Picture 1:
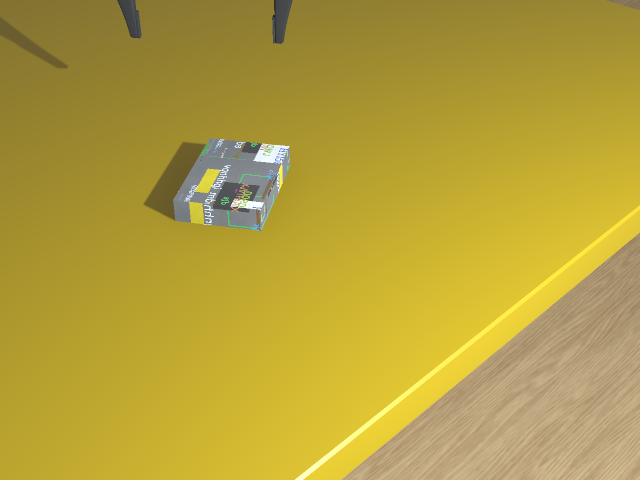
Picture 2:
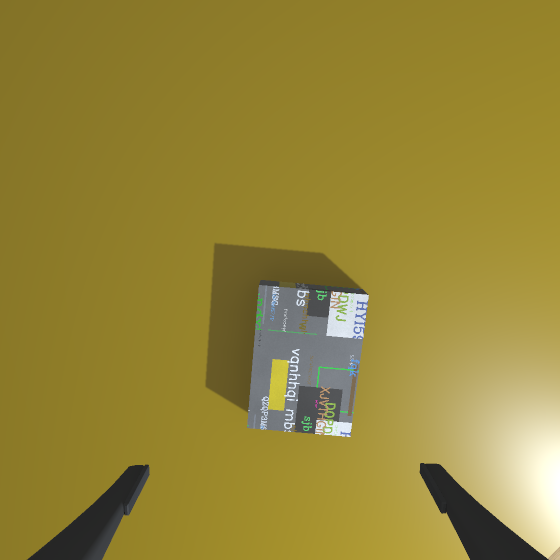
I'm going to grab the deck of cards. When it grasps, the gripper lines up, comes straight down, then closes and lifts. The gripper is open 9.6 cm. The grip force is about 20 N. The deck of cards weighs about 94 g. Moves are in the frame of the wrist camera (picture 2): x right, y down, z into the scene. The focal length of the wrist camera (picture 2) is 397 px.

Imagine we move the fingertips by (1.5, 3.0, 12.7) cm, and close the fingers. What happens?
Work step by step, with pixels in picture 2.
Open fingertips: (233, 424) and (375, 423)
Their height above the table: 0.6 cm
Way in: clear.
The fingers overlap it by 1.3 cm from their tips.
They only catch its edge, so the first finger pushes it aside.
Answer: A finger catches its edge, and pushes it aside.
